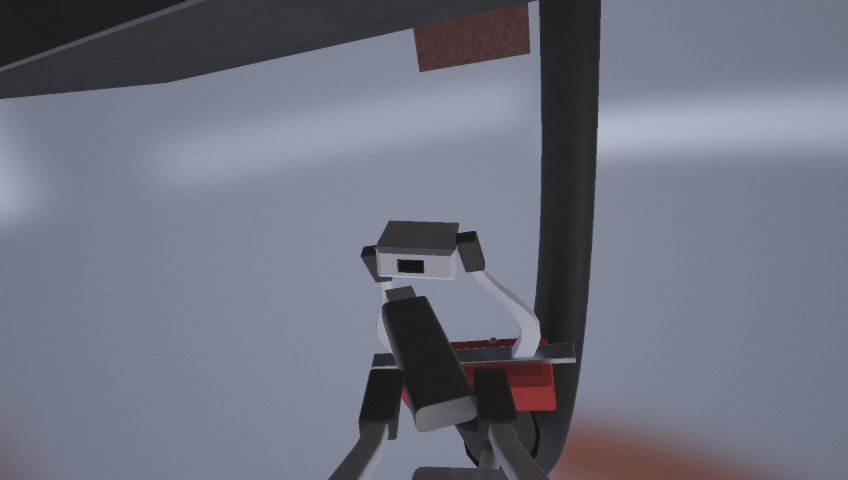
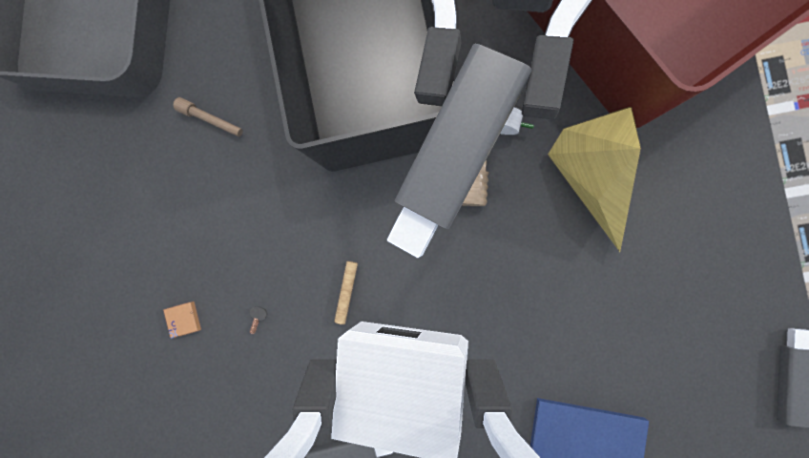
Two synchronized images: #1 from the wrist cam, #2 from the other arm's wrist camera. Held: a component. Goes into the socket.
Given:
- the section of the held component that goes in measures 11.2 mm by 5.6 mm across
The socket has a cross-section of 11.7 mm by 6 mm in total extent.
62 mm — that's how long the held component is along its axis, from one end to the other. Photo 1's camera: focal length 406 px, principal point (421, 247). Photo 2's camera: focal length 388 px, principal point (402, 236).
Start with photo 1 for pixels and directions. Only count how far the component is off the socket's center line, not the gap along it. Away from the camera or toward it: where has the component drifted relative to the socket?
Toward it

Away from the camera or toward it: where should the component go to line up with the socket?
Away from it

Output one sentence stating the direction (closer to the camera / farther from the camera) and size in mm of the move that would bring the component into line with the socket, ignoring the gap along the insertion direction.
Move it 2 mm farther from the camera.

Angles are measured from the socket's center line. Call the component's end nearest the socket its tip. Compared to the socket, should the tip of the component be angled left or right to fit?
Right.

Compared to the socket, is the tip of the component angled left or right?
Left.

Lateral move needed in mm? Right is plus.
1 mm

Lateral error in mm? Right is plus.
-1 mm
